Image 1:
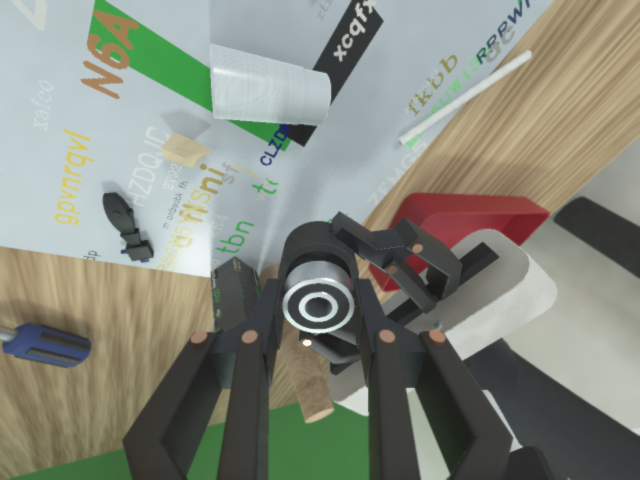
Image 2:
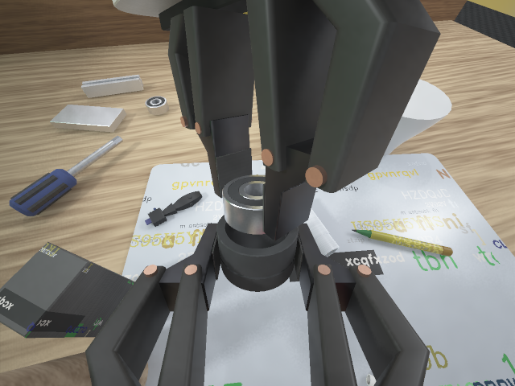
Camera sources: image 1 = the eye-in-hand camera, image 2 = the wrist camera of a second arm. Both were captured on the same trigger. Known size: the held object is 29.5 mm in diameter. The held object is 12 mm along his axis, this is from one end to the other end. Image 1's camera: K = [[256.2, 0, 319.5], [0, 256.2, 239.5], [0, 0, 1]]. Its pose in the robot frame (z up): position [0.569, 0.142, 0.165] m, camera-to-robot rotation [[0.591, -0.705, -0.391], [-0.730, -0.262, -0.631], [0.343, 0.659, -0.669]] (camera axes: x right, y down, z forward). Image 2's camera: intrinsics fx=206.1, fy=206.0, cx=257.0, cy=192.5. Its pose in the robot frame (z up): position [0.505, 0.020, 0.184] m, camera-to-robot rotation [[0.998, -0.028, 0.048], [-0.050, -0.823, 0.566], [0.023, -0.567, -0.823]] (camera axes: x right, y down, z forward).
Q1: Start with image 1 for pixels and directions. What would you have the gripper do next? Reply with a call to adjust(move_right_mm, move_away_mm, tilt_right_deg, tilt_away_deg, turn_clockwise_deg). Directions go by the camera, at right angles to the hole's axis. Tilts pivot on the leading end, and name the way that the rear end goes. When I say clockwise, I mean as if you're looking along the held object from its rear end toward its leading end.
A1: adjust(0.1, 0.0, 0, 0, 0)
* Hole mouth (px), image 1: [318, 278]
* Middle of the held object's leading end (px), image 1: [318, 288]
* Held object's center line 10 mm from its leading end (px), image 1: [318, 304]
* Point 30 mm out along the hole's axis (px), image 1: [318, 329]
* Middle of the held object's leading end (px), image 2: [257, 212]
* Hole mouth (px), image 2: [257, 224]
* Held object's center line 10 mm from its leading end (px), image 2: [257, 193]
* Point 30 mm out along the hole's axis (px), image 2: [257, 165]
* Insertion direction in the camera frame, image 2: [0.00, 0.86, 0.51]
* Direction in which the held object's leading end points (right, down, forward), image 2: [0.00, 0.86, 0.51]
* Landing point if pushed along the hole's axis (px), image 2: [257, 224]
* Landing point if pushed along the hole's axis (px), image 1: [318, 278]
